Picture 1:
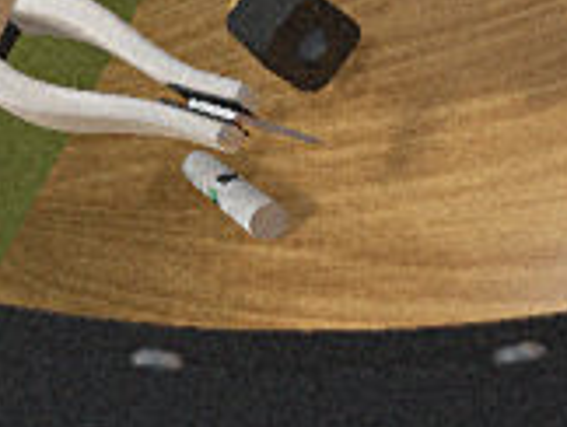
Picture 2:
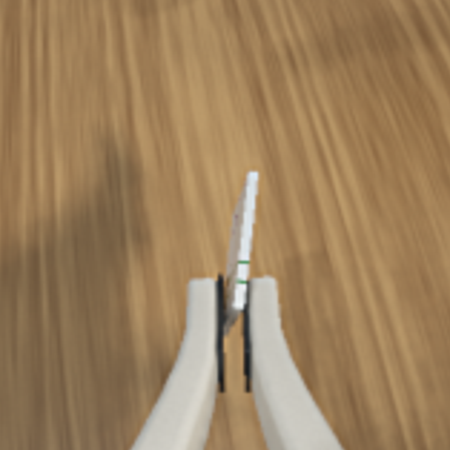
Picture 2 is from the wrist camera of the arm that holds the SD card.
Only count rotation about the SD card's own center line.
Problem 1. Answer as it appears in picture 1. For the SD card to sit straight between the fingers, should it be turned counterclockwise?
no

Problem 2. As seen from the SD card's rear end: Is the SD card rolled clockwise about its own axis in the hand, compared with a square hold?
yes
